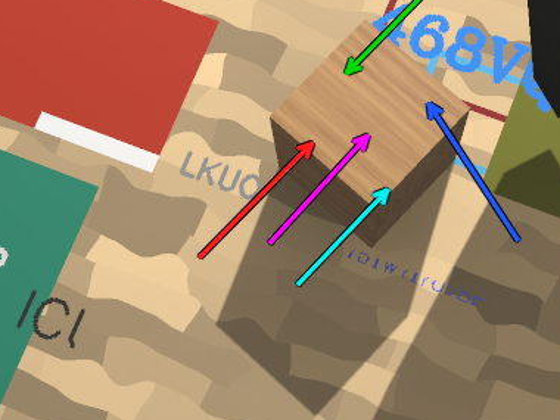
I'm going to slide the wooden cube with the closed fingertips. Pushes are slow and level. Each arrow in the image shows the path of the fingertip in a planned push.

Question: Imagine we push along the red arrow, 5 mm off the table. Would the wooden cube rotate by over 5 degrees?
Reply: Yes
